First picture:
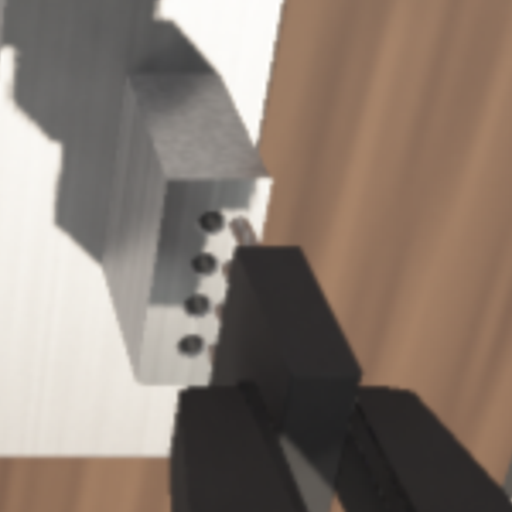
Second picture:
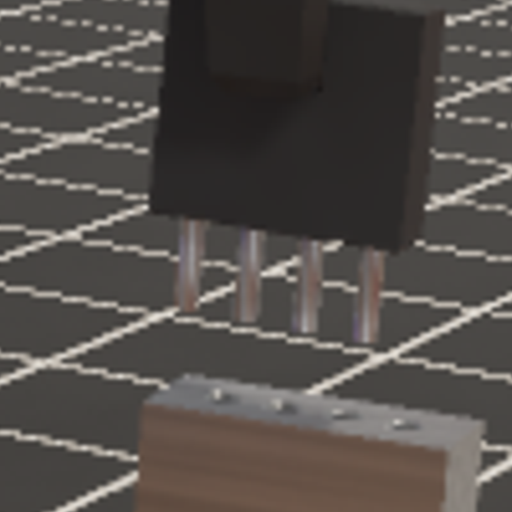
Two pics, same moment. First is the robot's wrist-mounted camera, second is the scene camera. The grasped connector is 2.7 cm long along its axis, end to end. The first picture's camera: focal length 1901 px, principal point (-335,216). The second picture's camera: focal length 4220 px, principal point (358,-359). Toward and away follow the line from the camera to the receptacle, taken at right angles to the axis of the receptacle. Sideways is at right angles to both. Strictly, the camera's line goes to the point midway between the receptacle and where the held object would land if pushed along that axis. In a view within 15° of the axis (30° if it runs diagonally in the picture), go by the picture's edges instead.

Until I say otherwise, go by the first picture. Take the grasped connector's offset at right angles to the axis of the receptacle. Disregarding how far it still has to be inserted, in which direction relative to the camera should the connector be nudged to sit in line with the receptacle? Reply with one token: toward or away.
away
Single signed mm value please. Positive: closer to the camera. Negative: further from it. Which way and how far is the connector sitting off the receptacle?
3.4
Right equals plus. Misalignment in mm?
2.3 mm
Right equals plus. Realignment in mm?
-2.3 mm
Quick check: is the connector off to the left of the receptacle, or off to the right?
It's off to the right.
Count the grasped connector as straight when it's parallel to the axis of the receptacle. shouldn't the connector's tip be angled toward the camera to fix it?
no
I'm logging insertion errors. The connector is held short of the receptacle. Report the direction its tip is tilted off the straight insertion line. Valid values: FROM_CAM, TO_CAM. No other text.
TO_CAM
